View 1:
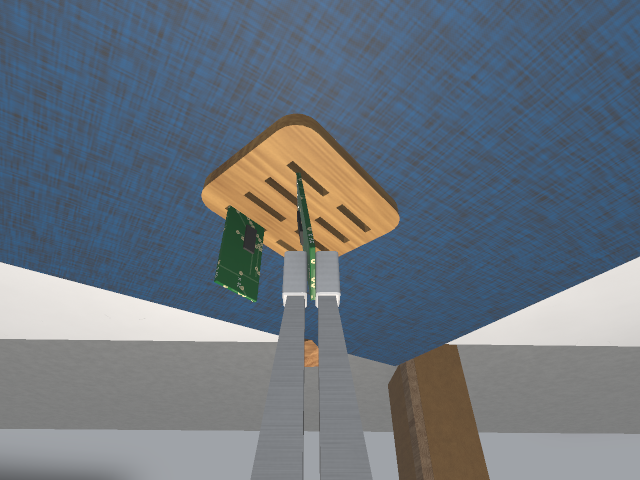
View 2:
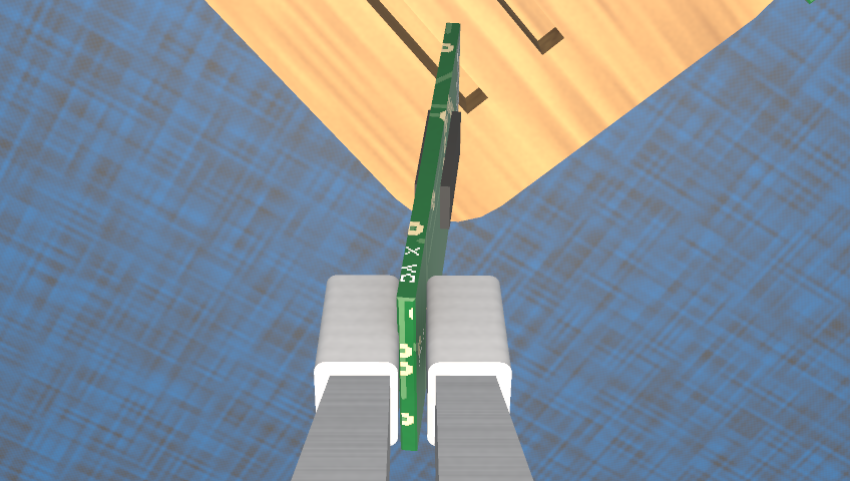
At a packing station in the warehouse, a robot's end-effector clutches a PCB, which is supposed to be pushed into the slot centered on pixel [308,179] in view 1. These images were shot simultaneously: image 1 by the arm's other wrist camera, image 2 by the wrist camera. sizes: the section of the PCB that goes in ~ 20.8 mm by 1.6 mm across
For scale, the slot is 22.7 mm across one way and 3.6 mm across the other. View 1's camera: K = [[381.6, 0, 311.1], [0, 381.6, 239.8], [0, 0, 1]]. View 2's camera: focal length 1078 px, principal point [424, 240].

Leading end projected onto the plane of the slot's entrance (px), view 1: [299, 174]
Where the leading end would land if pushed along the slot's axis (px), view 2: [449, 63]
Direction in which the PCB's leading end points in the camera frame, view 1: [-0.12, -0.61, 0.79]
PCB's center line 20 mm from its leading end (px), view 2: [435, 206]
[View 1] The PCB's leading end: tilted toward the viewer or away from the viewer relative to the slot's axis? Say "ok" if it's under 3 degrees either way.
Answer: Away
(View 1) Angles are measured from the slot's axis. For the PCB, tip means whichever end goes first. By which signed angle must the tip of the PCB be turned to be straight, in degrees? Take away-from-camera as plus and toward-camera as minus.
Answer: -14°
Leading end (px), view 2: [452, 98]
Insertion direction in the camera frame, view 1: [0.00, -0.78, 0.62]
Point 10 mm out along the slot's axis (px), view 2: [423, 69]
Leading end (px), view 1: [299, 196]
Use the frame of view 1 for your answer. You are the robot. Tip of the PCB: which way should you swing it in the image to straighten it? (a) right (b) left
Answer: a
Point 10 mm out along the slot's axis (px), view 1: [308, 197]
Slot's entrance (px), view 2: [422, 42]
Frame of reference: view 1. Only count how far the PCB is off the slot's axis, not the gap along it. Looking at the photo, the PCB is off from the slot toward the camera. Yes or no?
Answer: Yes
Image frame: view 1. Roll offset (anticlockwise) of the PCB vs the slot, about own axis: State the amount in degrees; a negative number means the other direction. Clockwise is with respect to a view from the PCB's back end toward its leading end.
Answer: -41
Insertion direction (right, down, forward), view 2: [-0.01, -0.48, 0.88]
